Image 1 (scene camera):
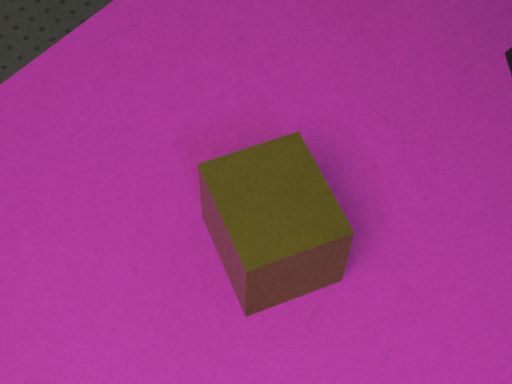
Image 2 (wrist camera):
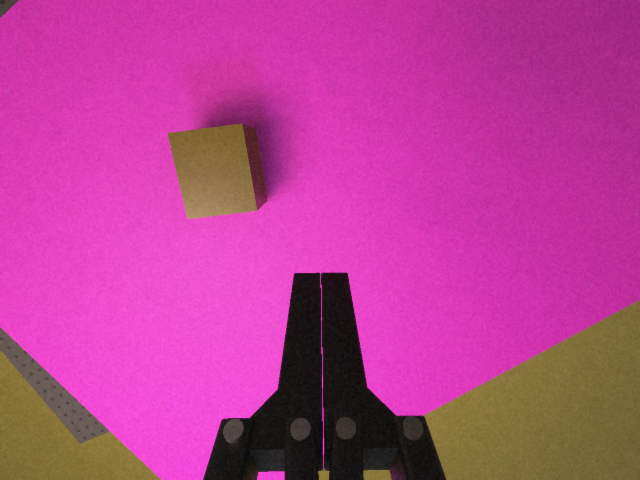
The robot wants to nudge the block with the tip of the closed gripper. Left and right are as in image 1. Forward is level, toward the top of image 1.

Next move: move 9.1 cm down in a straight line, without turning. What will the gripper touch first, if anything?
Nothing
